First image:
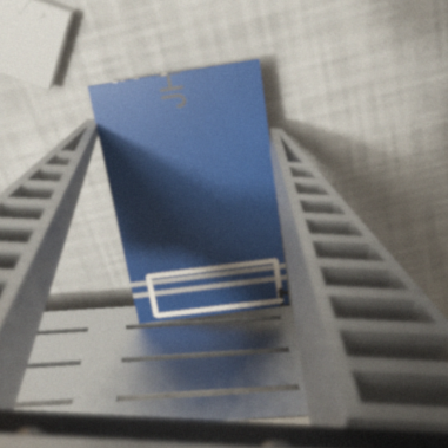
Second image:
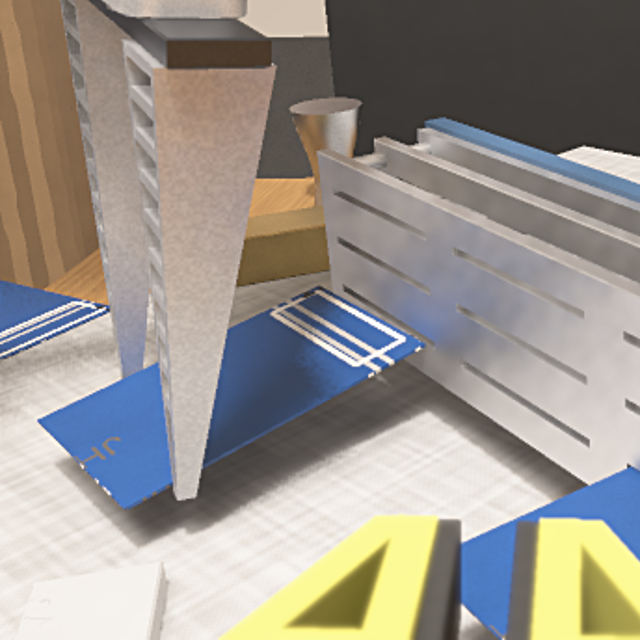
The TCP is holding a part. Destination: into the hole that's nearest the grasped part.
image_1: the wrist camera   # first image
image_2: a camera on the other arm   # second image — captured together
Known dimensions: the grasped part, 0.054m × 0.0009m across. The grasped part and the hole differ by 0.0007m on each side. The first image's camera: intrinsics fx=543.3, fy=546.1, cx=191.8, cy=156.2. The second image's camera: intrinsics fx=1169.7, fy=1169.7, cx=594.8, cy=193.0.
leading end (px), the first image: [213, 314]
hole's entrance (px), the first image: [203, 322]
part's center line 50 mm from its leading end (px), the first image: [191, 181]
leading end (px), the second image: [370, 313]
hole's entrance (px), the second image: [386, 314]
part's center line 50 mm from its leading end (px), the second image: [212, 394]
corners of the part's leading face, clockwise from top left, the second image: [322, 286], [422, 341], [423, 344], [322, 288]
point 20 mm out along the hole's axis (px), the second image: [321, 334]
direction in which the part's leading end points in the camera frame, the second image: [0.71, -0.36, 0.60]
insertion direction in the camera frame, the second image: [0.79, -0.22, 0.57]
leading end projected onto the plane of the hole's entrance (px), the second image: [379, 311]
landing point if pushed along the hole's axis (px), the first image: [214, 321]
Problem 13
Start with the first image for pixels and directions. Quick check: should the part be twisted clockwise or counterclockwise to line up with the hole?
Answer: counterclockwise
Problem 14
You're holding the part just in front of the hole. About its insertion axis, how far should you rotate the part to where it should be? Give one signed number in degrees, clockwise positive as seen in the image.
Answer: -3°
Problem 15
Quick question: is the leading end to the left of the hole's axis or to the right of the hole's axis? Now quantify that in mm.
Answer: right, 4 mm
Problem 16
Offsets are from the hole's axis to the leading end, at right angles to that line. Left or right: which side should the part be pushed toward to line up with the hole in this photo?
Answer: left
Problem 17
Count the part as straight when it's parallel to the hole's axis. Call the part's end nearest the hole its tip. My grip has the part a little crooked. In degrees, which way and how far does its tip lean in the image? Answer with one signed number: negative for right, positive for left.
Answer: -6°
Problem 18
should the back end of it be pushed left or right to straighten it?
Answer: right
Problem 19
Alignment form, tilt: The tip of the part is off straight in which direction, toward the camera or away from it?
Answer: The tip is off straight by 8° toward the camera.
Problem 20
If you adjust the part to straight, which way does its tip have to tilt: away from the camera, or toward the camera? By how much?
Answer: Away from the camera, 8 degrees
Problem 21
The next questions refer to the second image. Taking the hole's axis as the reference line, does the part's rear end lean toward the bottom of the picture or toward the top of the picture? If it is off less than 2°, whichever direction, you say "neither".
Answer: down
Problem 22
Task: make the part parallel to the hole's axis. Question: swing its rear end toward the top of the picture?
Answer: yes
